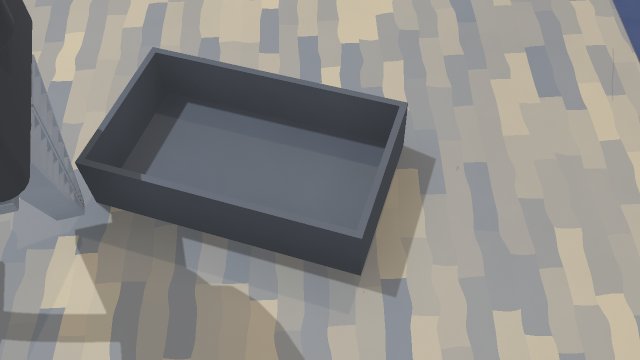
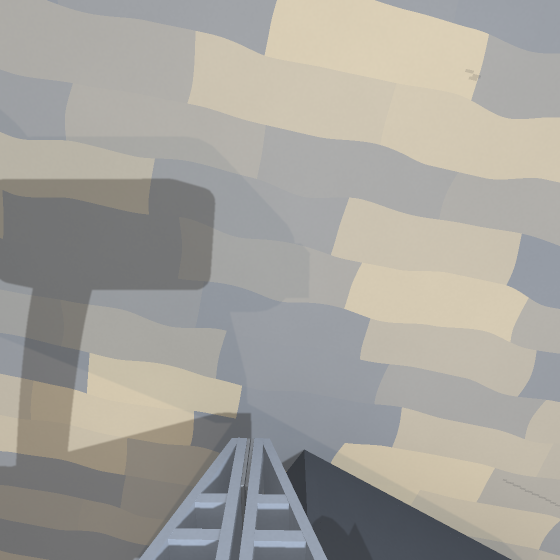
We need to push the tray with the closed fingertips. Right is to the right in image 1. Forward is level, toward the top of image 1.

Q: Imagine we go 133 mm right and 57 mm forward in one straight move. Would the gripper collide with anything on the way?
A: Yes.
